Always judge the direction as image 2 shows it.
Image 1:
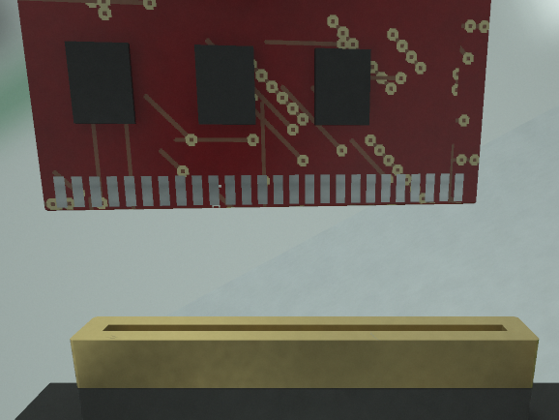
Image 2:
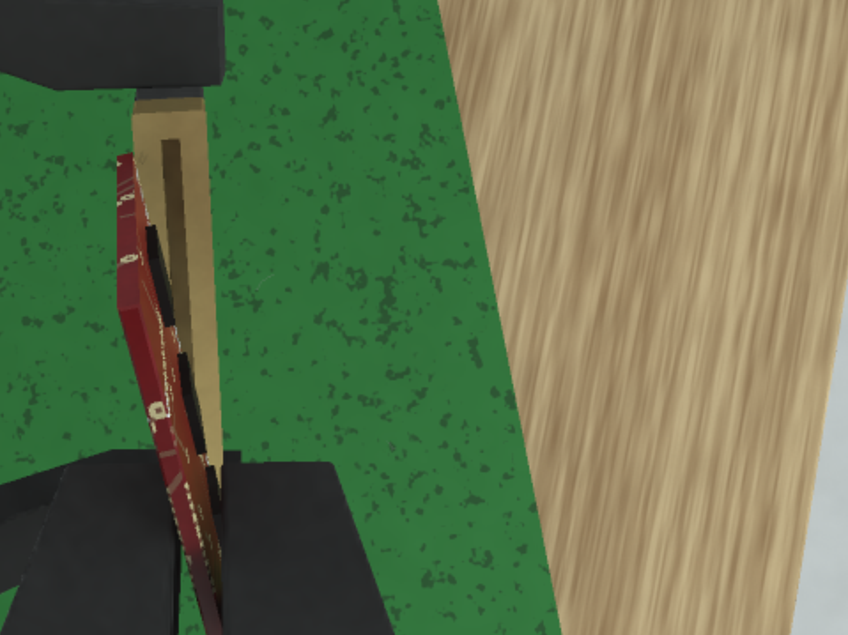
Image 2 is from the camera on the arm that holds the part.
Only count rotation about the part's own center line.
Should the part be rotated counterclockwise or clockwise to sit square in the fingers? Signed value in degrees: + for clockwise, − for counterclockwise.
10.7
